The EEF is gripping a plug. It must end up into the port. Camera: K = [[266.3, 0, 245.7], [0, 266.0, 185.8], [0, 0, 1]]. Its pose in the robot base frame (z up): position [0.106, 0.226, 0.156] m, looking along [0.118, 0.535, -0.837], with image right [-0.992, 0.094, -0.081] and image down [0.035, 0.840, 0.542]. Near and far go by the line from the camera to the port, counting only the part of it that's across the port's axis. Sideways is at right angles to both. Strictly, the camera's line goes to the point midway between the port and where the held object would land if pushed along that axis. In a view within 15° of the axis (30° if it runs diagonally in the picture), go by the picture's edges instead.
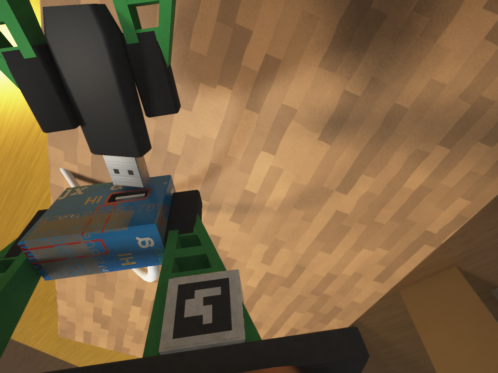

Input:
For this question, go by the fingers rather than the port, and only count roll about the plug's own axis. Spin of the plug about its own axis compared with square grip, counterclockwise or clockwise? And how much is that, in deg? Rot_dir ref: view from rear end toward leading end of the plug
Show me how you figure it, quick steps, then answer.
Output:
Across its leading end, its midline runs from [117, 181] to [147, 184]
Square in the fingers, that would run from [114, 184] to [150, 181]
So it's rolled about 20° clockwise
Answer: clockwise, 20 deg
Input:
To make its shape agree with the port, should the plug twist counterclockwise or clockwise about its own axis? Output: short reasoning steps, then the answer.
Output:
Across its leading end, its midline runs from [117, 181] to [147, 184]
Matched to the port, that would run from [114, 184] to [149, 181]
So it's rolled about 18° clockwise
Answer: counterclockwise
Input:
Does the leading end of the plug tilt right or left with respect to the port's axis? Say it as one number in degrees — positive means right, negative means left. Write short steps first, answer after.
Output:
Leading end at [132, 182]
50 mm back along its center line: [75, 9]
If it were straight, that would be at [66, 10]
The difference has a component of 8.8 px right
At about 4.57 px/mm, that's 8.8 / 4.57 = 1.9 mm
Its rear end leans asin(1.9 / 50) = 2° that way, so its leading end points left
Answer: -2
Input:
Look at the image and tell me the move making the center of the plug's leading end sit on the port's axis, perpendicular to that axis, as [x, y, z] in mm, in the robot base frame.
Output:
[-0.8, 0.0, 5.6]
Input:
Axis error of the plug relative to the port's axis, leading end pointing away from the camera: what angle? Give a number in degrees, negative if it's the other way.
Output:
2
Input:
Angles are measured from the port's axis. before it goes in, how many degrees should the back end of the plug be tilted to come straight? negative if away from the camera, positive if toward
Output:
-2°
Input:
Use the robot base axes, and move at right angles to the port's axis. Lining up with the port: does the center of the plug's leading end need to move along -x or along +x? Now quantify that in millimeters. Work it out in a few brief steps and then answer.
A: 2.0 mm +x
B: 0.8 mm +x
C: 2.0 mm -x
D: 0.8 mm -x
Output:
Move right ≈ -2.6 mm, along [-0.82, 0.00, -0.57]
Move farther from the camera ≈ -5.1 mm, along [0.57, 0.00, -0.82]
x: -2.6 × -0.82 + -5.1 × 0.57 = -0.8 mm
Answer: D
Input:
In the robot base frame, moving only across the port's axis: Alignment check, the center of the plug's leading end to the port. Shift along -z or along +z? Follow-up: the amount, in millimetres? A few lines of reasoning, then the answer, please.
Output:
Move right ≈ -2.6 mm, along [-0.82, 0.00, -0.57]
Move farther from the camera ≈ -5.1 mm, along [0.57, 0.00, -0.82]
z: -2.6 × -0.57 + -5.1 × -0.82 = 5.7 mm
Answer: +z, 5.7 mm
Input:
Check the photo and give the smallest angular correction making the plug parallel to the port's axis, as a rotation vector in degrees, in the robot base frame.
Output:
[1, 0, 3]
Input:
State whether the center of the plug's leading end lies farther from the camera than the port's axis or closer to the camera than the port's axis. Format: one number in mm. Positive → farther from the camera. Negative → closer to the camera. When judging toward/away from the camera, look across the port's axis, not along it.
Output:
5.1
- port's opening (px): [128, 196]
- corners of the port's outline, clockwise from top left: [111, 194], [149, 189], [146, 197], [106, 203]
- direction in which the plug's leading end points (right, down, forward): [0.04, 0.84, 0.55]
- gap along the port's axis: 1.6 mm
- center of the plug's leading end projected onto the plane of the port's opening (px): [133, 186]
